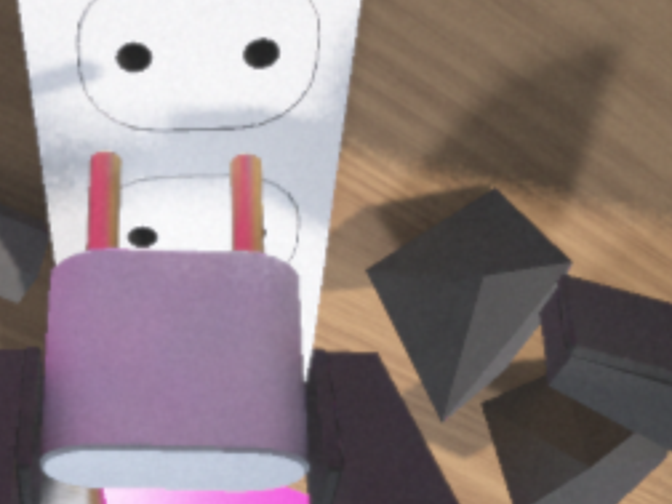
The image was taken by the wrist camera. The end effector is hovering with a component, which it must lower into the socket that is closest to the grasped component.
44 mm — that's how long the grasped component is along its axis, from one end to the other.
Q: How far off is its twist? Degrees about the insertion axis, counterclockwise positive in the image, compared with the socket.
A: -2.5

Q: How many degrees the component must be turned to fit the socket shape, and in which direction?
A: 2.5° counterclockwise

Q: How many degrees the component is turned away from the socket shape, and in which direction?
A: 2.5° clockwise

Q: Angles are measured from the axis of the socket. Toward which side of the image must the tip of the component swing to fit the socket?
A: Left

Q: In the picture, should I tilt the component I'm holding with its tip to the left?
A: Yes

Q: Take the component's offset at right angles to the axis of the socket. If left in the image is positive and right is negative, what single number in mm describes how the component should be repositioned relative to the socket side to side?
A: -3.7 mm

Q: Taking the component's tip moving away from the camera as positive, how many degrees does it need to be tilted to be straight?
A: 14.1°

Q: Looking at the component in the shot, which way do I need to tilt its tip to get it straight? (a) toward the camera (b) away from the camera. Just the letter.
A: b
